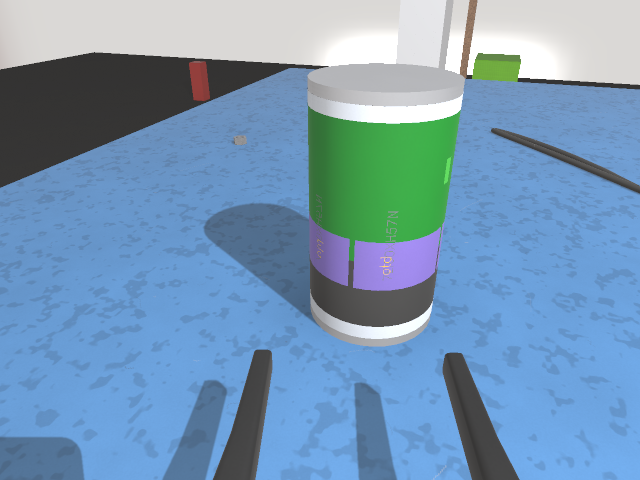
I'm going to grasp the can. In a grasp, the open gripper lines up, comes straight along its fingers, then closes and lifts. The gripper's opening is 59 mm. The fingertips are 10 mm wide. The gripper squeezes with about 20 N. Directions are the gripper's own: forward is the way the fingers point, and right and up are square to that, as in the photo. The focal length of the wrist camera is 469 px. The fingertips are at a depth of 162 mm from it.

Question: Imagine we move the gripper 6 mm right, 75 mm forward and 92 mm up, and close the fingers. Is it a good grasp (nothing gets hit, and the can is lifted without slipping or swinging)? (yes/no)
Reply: no

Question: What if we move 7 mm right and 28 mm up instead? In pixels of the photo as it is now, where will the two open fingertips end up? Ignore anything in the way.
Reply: (288, 293) and (476, 295)

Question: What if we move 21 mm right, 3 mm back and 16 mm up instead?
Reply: (333, 329) and (518, 332)

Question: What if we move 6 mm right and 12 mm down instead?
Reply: (289, 384) and (455, 387)
